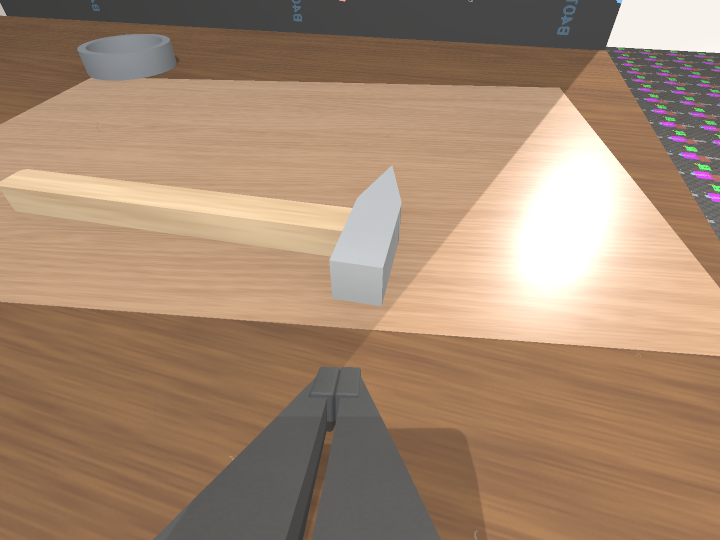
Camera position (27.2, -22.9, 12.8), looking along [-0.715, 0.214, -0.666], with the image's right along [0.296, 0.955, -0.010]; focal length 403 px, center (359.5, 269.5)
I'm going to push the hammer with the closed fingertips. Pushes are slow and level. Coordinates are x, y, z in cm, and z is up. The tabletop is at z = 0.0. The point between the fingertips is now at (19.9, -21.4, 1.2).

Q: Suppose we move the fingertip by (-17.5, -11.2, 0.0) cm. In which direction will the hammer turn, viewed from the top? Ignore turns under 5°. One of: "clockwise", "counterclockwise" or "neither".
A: clockwise
